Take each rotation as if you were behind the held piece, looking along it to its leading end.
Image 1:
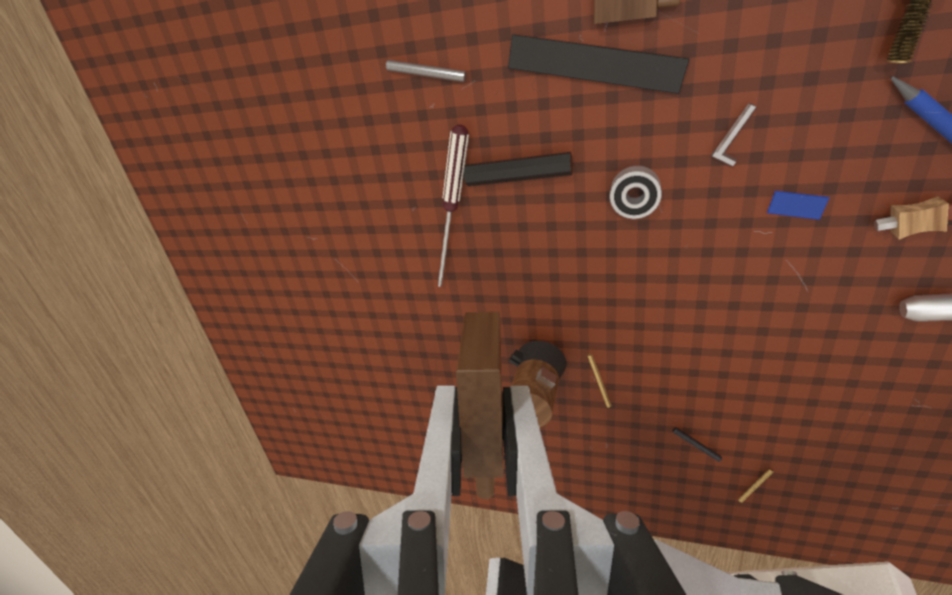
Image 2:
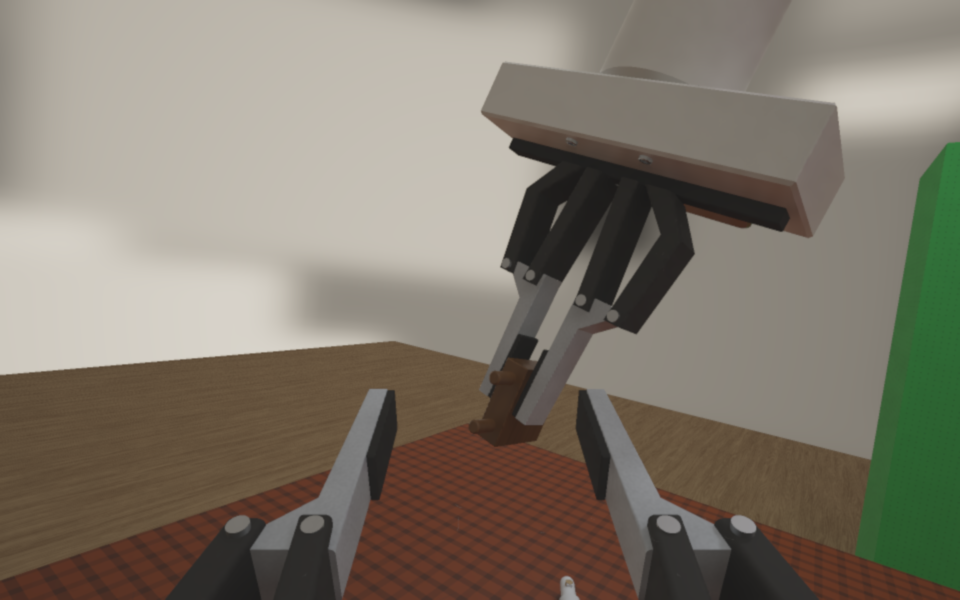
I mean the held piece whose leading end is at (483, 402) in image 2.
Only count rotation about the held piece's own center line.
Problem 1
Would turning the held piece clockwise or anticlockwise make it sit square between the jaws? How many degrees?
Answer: 2° anticlockwise
